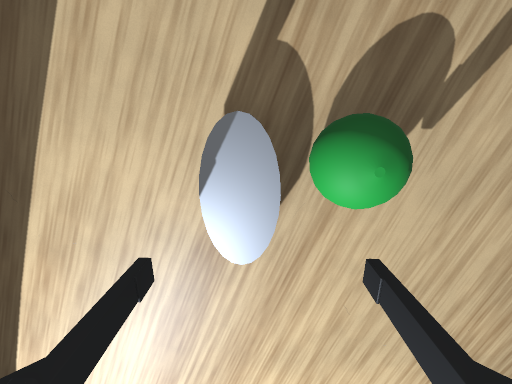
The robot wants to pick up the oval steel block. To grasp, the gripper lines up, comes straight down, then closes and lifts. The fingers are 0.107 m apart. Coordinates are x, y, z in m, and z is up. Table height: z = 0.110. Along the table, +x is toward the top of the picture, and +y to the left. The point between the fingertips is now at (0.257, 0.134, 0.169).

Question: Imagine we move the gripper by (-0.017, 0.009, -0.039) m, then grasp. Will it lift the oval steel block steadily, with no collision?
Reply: No.

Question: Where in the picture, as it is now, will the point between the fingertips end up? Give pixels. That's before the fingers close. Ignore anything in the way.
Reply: (245, 256)

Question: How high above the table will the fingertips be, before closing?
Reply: 0.020 m

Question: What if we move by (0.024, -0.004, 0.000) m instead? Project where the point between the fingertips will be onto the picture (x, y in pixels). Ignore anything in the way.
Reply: (267, 227)

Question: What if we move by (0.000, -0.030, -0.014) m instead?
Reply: (312, 255)

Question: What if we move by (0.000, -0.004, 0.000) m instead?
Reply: (266, 270)

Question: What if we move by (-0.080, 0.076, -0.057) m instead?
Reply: (166, 310)

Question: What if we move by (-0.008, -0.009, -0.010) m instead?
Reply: (274, 271)

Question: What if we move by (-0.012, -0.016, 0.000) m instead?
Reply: (289, 289)

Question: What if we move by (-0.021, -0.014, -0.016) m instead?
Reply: (280, 285)

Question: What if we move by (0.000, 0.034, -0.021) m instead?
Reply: (200, 249)
